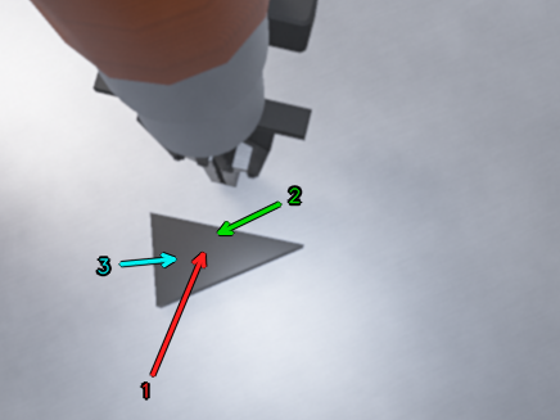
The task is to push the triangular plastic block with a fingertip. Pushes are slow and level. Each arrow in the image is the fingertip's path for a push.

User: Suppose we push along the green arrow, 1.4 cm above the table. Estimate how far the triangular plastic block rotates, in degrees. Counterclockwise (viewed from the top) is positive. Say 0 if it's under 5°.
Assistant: 0
